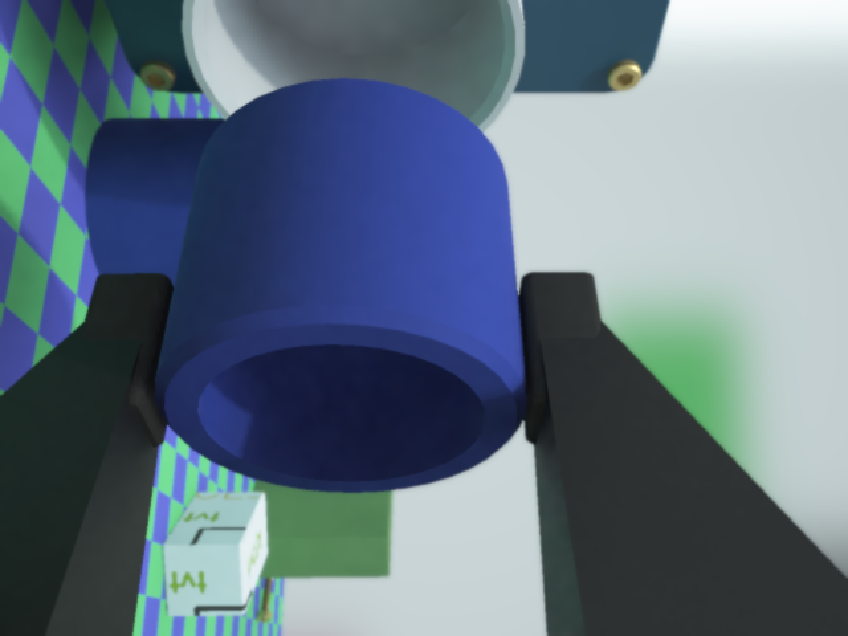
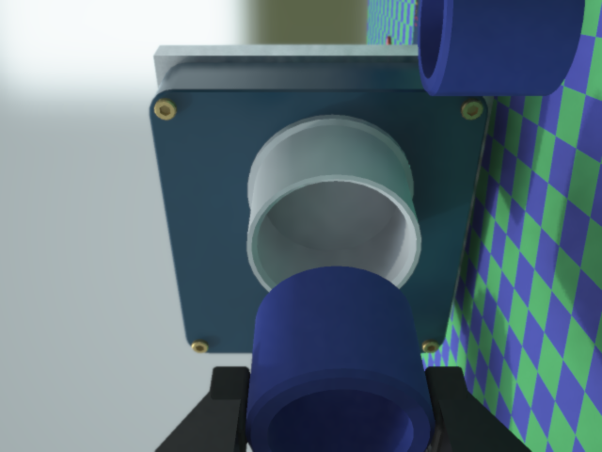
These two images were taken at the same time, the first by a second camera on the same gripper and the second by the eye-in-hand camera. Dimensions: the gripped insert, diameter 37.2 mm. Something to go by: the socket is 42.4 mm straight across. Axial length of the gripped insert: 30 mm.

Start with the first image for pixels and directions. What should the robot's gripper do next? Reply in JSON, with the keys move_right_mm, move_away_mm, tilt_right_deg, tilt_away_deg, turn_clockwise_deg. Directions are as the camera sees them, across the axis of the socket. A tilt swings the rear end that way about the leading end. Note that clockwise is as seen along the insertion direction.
{"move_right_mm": -0.9, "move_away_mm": 0.8, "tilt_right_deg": 0, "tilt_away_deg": 0, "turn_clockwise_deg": 0}
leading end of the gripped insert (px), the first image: [355, 202]
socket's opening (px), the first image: [355, 55]
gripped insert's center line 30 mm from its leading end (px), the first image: [343, 422]
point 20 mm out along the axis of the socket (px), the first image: [350, 155]
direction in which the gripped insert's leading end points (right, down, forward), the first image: [-0.01, -0.82, 0.57]
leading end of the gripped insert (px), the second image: [334, 327]
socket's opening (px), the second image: [333, 250]
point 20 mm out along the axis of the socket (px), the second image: [336, 299]
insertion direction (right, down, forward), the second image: [0.00, -0.58, 0.81]
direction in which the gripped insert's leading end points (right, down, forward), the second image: [0.00, -0.58, 0.81]
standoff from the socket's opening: 29 mm
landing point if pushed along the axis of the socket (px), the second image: [330, 252]
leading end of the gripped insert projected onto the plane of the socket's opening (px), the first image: [362, 50]
